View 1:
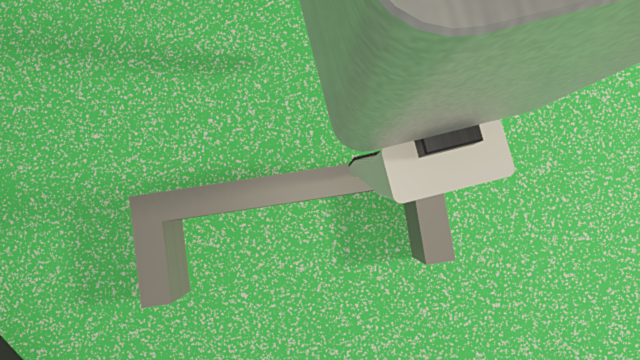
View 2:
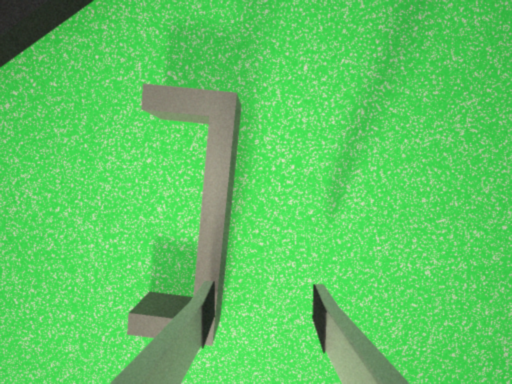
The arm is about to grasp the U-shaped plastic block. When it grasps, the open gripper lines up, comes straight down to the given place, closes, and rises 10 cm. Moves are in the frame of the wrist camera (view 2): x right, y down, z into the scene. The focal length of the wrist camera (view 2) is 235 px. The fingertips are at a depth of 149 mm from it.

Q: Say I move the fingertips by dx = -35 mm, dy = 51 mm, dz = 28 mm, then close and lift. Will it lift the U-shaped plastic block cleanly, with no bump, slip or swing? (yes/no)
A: no

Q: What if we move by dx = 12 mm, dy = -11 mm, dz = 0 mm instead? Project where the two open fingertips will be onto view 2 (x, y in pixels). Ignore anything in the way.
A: (234, 281) and (331, 284)

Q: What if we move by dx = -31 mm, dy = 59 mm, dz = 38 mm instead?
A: (184, 349) and (261, 352)

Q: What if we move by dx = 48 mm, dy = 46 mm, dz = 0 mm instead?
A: (289, 369) and (388, 374)

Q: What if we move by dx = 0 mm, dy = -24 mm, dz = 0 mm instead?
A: (215, 260) and (312, 262)
